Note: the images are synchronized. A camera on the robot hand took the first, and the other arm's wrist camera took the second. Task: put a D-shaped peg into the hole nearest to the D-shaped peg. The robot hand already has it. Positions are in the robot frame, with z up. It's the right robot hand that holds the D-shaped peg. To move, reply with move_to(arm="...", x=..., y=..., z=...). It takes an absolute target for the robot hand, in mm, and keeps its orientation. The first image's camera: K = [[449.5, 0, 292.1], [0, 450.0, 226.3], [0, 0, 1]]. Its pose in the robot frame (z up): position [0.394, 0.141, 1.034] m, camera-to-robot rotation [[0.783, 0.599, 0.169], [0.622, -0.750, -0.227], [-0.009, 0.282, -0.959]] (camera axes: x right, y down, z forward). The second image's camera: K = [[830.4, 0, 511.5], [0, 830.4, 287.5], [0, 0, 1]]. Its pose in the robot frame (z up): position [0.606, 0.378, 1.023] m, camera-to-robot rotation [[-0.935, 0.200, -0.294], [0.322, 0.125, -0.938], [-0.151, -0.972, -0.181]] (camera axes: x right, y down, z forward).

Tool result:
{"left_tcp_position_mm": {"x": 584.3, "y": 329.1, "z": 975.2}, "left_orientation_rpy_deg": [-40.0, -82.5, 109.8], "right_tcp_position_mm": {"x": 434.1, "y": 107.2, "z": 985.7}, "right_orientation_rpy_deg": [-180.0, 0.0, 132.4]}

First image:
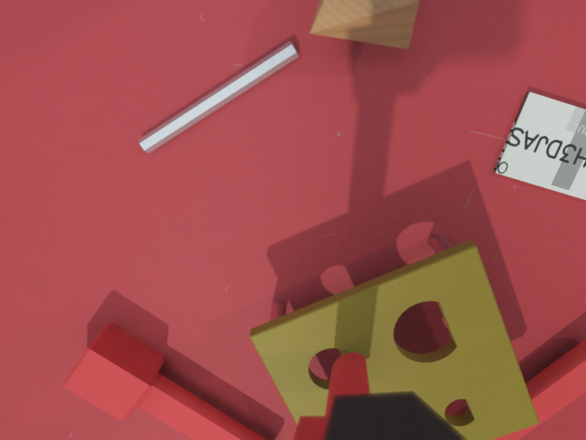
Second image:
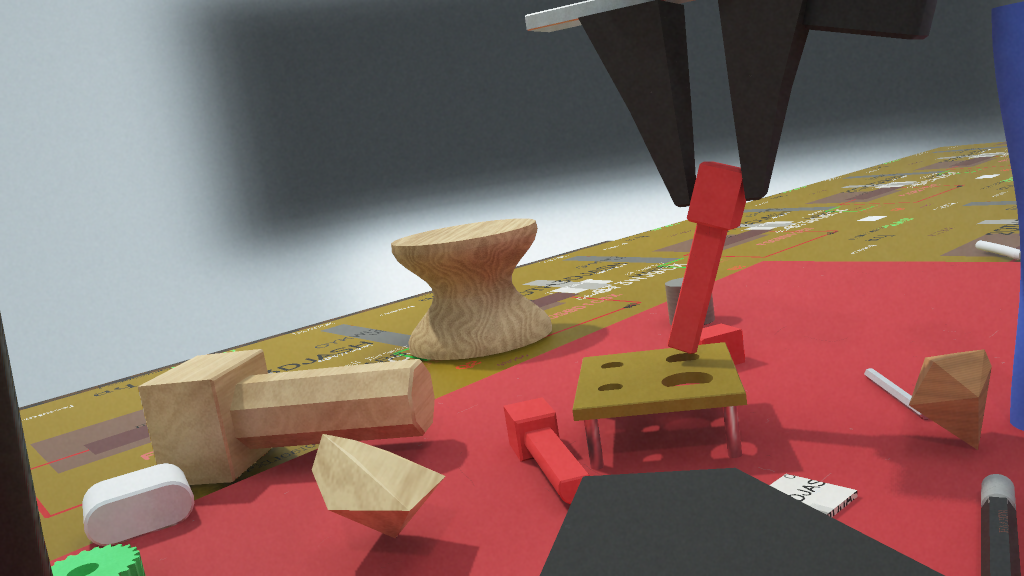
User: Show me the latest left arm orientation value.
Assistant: [-40.0, -82.5, 109.8]
